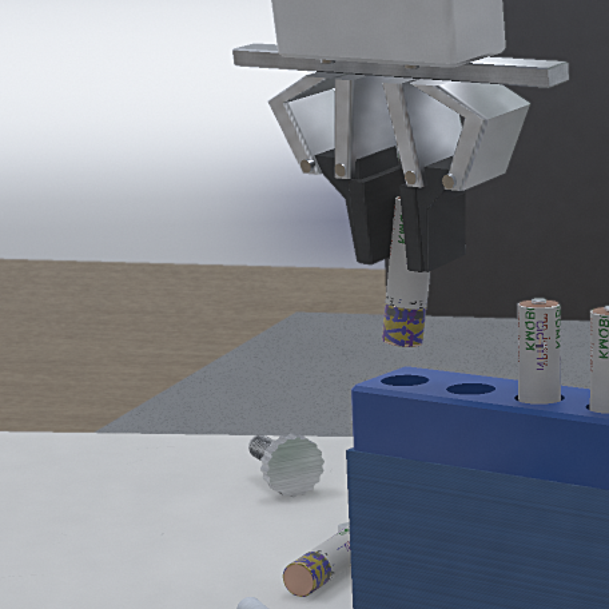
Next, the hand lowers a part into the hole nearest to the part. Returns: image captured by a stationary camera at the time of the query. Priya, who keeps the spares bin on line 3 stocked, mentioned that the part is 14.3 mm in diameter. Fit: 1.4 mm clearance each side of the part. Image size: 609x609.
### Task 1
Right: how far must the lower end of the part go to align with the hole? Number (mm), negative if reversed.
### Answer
0.6

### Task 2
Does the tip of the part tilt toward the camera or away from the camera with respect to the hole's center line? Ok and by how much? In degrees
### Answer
Away, 1.2 degrees

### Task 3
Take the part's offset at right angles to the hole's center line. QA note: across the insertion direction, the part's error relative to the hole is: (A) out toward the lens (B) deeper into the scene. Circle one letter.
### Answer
A

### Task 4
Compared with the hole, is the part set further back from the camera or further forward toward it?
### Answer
Further forward

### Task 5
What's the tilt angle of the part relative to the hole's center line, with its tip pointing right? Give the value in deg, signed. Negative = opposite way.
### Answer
-7.5

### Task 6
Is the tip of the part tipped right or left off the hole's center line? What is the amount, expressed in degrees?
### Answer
Left, 7.5 degrees
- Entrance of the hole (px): [405, 380]
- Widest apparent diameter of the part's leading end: 41 px
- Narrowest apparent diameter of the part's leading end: 9 px
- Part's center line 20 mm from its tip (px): [407, 286]
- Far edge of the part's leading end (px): [402, 338]
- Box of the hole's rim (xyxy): [380, 374, 429, 386]
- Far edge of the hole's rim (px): [404, 374]
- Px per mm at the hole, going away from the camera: 0.7
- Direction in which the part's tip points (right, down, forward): [-0.13, 0.94, 0.30]
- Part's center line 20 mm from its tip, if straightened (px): [400, 285]
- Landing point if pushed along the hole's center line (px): [403, 383]
